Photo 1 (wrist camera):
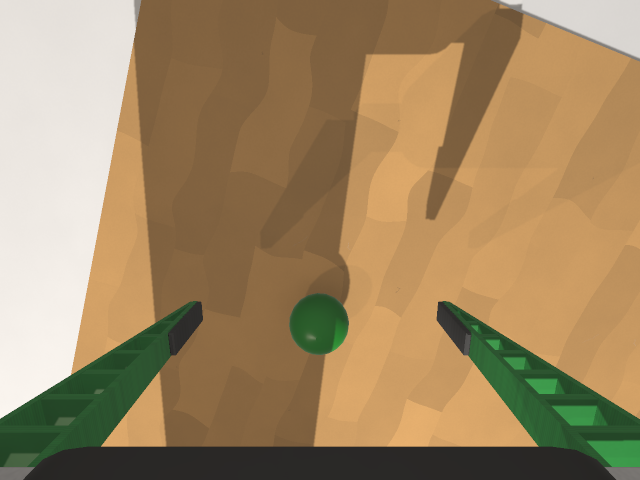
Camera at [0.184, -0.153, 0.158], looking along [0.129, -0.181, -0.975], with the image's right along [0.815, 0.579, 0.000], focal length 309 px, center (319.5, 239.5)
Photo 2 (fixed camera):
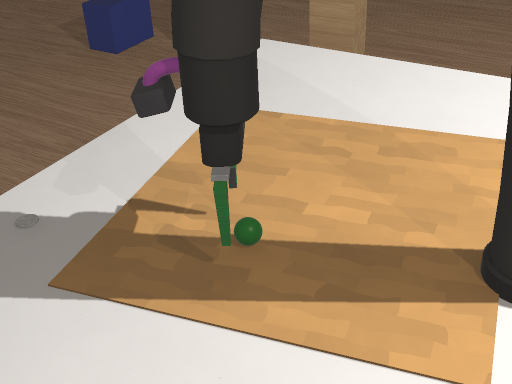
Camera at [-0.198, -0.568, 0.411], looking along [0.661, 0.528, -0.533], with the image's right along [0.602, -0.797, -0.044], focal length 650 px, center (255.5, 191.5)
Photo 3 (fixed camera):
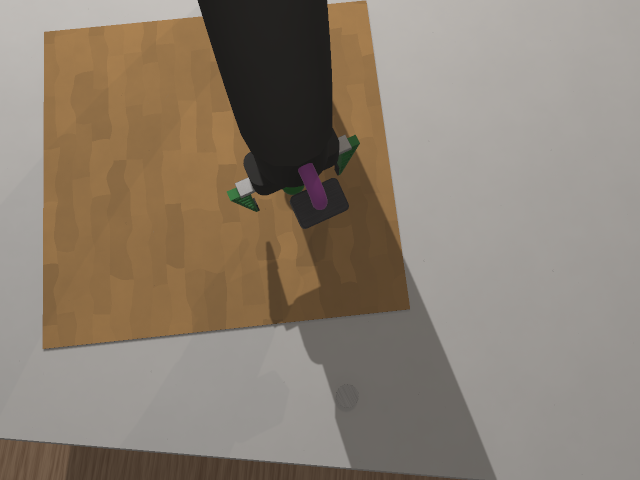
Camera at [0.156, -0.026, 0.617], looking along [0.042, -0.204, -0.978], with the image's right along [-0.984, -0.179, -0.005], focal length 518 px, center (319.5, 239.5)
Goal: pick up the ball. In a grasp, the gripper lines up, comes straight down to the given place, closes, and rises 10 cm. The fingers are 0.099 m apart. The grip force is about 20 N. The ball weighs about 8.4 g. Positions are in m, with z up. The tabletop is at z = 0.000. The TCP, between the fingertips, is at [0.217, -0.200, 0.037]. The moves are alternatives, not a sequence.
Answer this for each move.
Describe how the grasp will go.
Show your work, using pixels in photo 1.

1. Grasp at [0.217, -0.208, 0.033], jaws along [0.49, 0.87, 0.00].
Open fingertips: [209, 362] and [413, 274]
Their height above the table: 0.033 m
Way in: clear.
Between the pads: nothing. They close 0.006 m short of it.
Answer: The fingers miss it, and close on air.

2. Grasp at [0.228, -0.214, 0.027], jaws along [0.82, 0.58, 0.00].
Open fingertips: [214, 334] and [426, 334]
Their height above the table: 0.027 m
Way in: clear.
The fingers overlap it by 0.003 m from their tips.
They meet a corner or a slope.
That's too steep for friction to hold.
Answer: It slips out of the fingers as they lift.

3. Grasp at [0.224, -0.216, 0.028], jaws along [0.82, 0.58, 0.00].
Open fingertips: [205, 334] and [419, 334]
Their height above the table: 0.028 m
Way in: clear.
The fingers overlap it by 0.002 m from their tips.
They meet a corner or a slope.
That's too steep for friction to hold.
Answer: It slips out of the fingers as they lift.
